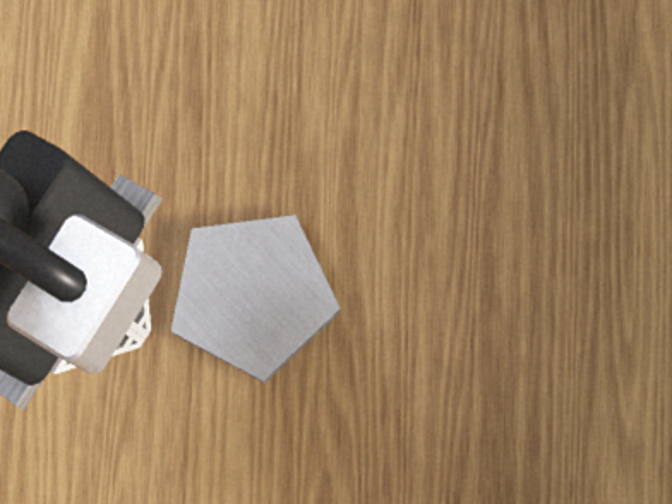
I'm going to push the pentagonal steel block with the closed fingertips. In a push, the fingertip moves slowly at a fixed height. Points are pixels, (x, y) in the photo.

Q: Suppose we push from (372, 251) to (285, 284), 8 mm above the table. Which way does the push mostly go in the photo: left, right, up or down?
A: left

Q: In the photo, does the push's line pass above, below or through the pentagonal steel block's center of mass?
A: Through it

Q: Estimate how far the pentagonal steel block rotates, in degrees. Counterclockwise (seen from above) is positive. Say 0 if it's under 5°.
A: 0
